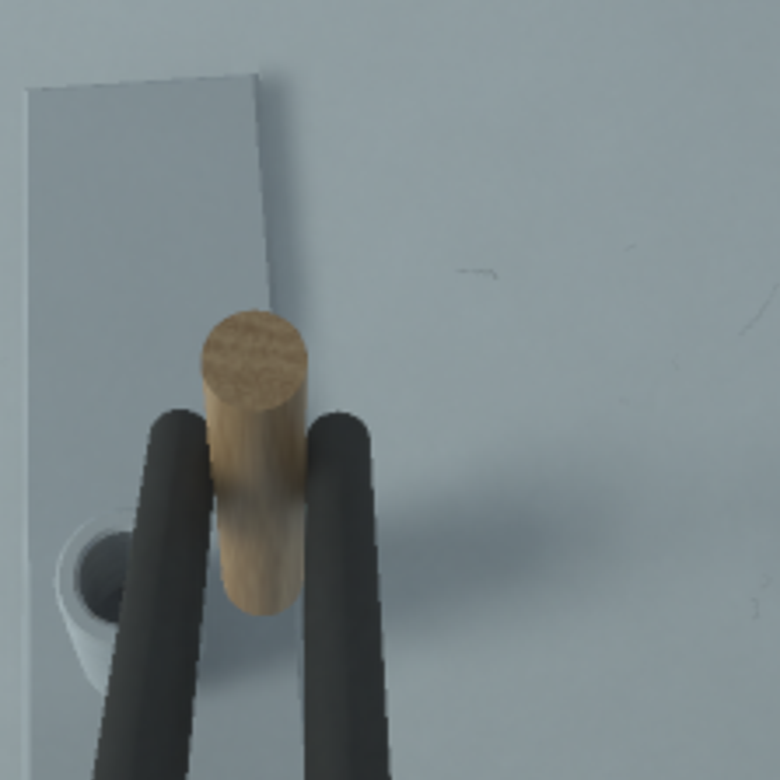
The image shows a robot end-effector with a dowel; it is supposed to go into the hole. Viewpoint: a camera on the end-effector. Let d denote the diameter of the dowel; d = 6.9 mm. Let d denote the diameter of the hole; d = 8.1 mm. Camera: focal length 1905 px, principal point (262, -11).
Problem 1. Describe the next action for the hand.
Move the dowel 11.7 mm left and 4.1 mm away from the camera. Then slide it straight in.
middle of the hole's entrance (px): (124, 576)
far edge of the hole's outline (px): (117, 531)
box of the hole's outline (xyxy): [78, 530, 170, 622]
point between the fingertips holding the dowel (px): (259, 462)
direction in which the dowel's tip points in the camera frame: [0.01, 0.55, 0.83]
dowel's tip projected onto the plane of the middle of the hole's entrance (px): (264, 597)
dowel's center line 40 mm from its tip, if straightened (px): (253, 400)
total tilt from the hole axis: 0°
